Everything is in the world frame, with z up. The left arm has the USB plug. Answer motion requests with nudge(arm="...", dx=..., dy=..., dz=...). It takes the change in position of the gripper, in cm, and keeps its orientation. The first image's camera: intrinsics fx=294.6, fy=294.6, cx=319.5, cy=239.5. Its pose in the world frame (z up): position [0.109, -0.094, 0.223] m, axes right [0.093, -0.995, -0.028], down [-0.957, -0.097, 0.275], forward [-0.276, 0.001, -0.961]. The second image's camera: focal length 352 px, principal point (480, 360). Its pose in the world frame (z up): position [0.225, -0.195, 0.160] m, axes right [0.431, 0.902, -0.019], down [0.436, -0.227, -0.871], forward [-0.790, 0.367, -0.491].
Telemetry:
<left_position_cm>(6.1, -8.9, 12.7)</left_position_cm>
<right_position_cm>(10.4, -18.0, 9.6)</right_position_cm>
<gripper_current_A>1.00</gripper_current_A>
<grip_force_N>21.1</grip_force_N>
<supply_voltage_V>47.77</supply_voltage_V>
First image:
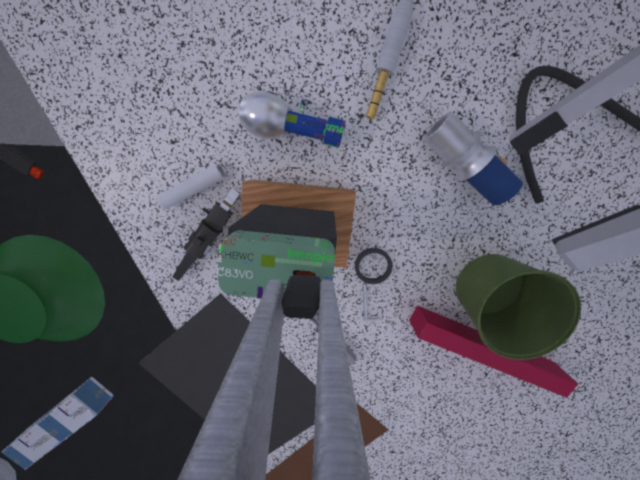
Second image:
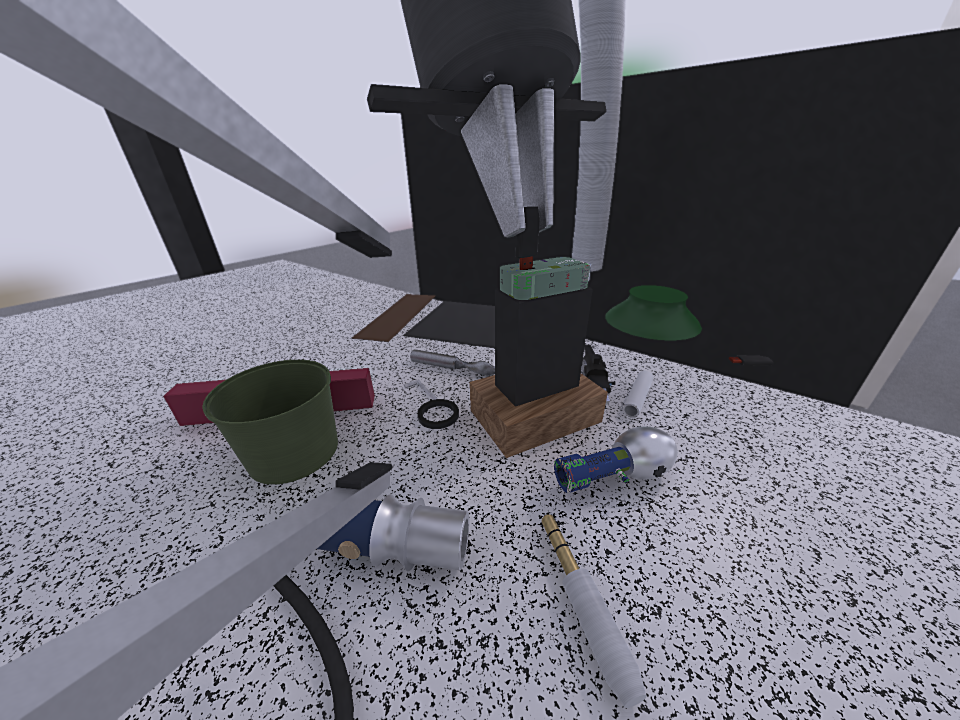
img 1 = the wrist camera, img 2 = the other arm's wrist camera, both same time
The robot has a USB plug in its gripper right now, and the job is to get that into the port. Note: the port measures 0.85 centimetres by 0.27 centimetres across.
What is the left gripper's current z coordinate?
12.7
